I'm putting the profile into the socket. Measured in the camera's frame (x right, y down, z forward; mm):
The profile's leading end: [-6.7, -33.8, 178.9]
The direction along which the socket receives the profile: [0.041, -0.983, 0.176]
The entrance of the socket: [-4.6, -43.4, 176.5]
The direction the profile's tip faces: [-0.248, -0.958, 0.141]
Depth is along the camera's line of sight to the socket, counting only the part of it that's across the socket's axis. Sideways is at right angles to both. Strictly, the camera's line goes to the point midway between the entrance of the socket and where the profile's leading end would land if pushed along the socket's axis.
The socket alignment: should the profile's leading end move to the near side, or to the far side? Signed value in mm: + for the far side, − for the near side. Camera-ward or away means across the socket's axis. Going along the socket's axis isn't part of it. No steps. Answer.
-4.1
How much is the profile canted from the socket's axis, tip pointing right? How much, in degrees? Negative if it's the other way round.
-17
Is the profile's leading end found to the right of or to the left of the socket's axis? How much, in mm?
1.5 mm left
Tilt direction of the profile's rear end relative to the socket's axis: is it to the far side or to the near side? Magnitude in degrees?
1° to the far side
